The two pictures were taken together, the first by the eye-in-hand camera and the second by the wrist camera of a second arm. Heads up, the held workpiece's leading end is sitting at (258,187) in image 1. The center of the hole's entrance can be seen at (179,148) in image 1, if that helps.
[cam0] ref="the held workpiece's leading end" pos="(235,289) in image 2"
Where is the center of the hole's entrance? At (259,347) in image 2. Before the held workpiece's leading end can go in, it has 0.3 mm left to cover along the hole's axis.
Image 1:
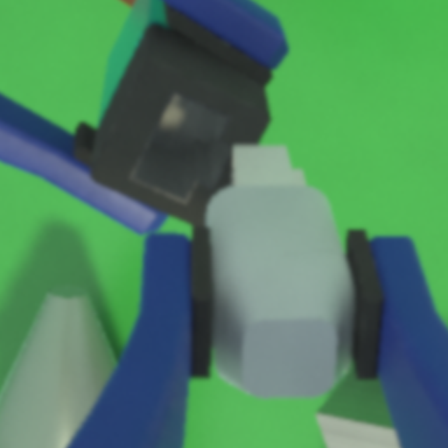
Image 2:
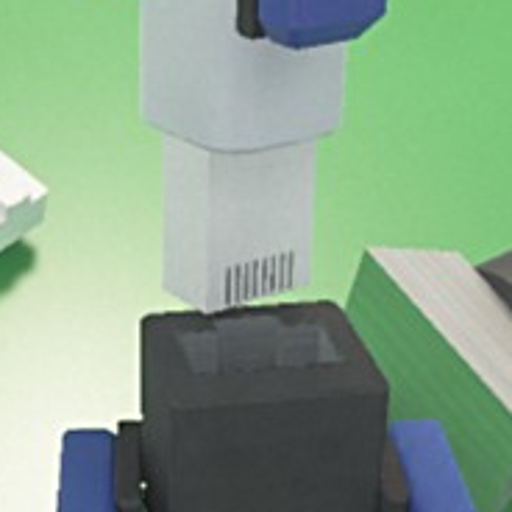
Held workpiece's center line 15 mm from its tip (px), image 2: (240,125)
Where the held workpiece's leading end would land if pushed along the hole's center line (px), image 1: (258,186)
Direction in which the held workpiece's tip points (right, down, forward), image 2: [-0.01, 0.88, 0.47]
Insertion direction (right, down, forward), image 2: [0.00, 0.87, 0.49]
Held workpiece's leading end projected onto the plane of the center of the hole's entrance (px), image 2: (235,292)

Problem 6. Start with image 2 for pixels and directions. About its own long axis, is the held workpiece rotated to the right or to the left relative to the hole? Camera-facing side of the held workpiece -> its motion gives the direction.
Right

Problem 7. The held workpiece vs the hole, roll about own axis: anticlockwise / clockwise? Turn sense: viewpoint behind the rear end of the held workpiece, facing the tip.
Anticlockwise
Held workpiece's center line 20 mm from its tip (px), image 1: (271,258)

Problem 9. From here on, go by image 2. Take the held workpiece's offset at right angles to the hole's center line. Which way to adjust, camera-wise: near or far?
Near.

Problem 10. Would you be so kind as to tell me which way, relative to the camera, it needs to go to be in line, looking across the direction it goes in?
Toward the camera

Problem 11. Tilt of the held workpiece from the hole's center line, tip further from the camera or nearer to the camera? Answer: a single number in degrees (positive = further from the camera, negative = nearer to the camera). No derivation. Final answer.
-2

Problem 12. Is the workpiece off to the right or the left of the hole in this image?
The left

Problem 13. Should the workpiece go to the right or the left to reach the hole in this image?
The right
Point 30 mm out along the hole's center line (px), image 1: (180,249)
